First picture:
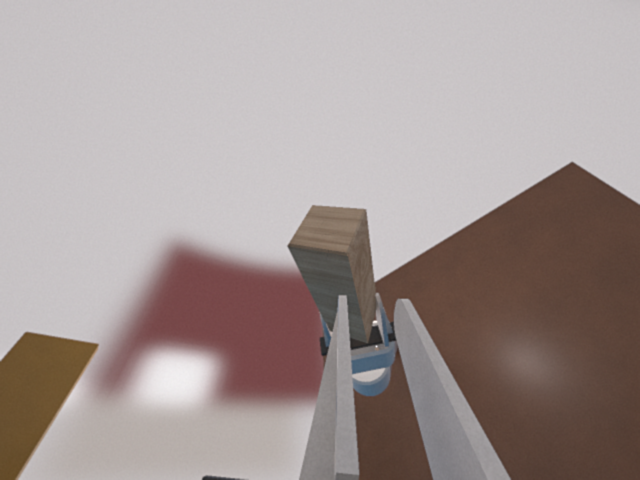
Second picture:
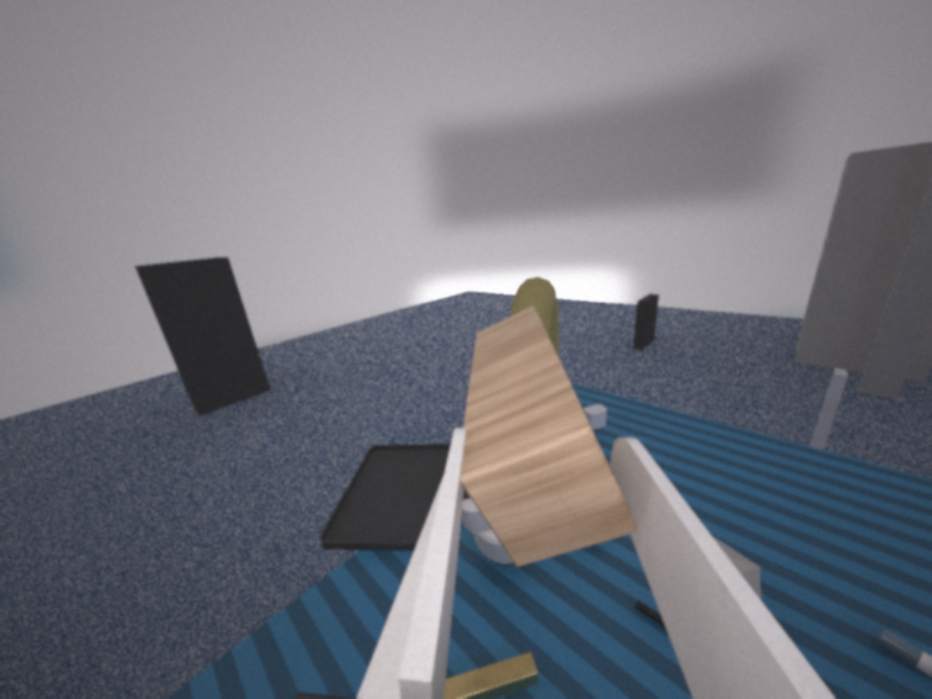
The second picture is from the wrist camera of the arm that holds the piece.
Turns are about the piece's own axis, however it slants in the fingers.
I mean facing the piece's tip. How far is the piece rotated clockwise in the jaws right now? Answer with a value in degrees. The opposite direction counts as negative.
+29.2
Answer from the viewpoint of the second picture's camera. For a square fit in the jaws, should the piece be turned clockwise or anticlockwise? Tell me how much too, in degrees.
29.2° clockwise
